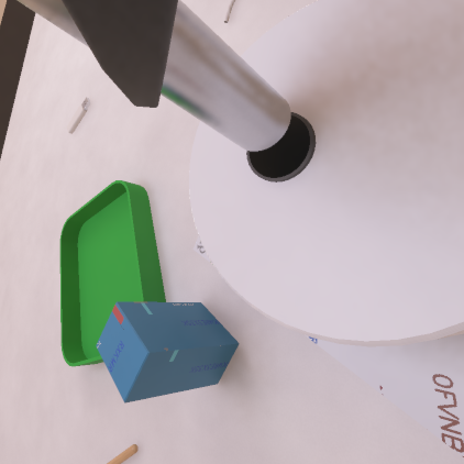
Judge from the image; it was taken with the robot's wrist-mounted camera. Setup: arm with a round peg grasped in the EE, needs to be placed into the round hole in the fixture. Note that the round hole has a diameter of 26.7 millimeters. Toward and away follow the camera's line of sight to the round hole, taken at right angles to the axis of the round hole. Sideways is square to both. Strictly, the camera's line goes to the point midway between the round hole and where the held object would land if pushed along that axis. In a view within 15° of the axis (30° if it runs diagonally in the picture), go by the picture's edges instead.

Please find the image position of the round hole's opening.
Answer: (277, 145)
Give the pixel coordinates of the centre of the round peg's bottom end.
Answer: (260, 122)
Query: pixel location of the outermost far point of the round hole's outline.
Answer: (254, 133)
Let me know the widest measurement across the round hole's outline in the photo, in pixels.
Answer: 68
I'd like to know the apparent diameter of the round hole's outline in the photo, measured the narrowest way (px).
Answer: 56
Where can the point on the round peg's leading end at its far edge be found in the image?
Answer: (239, 111)
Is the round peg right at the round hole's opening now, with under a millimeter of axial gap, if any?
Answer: No
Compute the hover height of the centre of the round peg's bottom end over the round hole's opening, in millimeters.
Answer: 11.1
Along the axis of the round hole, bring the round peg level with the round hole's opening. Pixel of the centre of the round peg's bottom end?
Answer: (275, 130)
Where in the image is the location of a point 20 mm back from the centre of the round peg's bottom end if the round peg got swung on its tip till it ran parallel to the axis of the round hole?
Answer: (228, 104)
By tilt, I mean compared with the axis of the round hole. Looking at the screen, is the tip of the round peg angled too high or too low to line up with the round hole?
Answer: Too low
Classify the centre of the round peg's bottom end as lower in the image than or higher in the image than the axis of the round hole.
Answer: Higher
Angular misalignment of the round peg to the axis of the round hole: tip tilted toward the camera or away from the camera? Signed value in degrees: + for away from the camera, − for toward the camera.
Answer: 0
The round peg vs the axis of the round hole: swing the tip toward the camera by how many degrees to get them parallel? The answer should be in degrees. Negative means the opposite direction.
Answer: 0
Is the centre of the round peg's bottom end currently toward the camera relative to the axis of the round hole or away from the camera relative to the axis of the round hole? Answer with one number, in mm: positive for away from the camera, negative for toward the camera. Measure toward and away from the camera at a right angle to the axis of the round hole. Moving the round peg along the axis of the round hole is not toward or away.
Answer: 4.6
